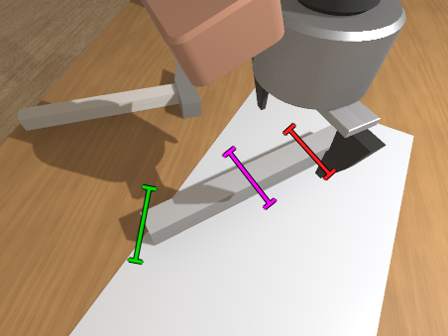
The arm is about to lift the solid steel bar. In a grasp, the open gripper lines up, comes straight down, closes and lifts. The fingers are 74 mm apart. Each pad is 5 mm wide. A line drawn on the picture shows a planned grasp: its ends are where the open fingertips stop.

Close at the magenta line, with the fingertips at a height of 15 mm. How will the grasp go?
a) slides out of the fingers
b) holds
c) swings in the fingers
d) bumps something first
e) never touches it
b
